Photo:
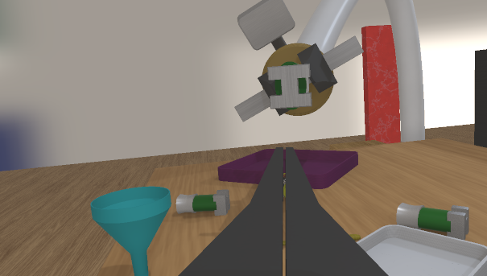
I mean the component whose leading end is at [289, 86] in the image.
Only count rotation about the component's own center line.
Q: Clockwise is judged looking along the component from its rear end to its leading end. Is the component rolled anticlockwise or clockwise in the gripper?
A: anticlockwise
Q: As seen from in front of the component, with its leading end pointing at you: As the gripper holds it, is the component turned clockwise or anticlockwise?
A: clockwise
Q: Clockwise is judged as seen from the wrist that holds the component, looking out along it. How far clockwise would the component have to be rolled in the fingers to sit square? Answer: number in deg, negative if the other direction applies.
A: 26.2
